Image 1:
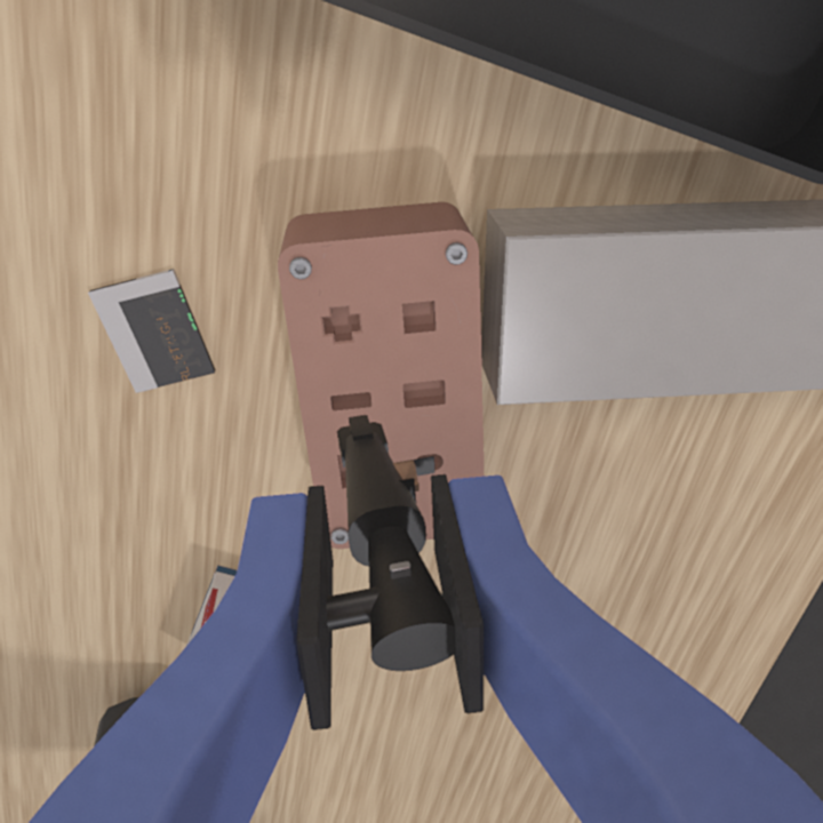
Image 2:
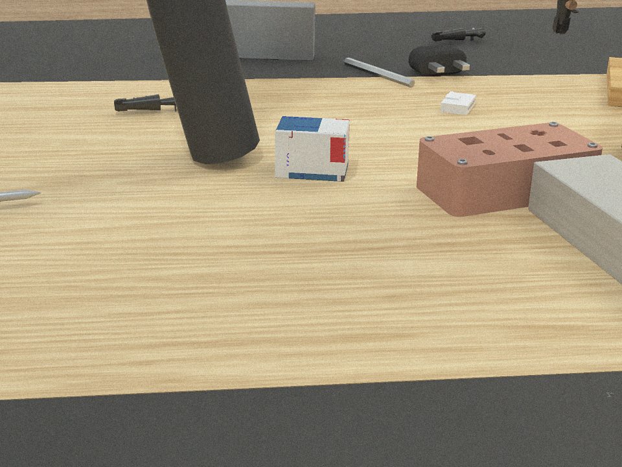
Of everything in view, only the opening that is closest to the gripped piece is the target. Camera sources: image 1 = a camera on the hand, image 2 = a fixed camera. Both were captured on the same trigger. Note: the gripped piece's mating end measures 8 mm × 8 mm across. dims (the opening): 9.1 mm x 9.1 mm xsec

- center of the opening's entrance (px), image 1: (341, 325)
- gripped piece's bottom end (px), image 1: (358, 430)
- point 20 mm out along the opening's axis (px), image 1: (341, 359)
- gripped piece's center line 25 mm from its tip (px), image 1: (381, 513)
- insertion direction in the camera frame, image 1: [-0.08, -0.48, 0.87]
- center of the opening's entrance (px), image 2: (538, 132)
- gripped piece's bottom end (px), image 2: (559, 32)
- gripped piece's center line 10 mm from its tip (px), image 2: (563, 14)
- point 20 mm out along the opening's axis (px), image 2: (542, 98)
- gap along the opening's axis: 58 mm
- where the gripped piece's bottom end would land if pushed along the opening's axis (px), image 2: (546, 133)
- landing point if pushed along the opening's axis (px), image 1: (353, 311)
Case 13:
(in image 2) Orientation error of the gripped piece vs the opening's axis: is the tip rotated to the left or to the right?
left
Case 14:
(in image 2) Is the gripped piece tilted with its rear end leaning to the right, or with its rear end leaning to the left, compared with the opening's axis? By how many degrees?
3.6° right
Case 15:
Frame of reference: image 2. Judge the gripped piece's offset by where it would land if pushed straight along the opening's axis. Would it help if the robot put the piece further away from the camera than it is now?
Yes
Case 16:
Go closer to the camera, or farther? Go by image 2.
Farther.
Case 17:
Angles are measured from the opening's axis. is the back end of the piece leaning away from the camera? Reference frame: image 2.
no
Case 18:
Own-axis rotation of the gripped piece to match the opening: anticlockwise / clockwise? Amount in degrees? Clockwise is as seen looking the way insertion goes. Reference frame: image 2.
0.0°
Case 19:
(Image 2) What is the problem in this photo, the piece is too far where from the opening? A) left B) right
B
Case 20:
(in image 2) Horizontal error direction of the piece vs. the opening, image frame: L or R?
R
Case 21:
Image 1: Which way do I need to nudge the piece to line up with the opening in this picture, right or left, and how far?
Left, 3 mm
